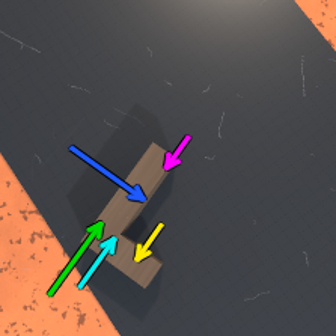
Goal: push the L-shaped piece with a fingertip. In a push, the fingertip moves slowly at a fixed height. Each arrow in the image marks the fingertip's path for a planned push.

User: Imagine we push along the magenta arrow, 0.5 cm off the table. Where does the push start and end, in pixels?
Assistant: From (188, 137) to (166, 167)

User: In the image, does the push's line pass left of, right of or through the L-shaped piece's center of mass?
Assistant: Through it

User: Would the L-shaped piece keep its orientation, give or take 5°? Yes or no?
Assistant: Yes
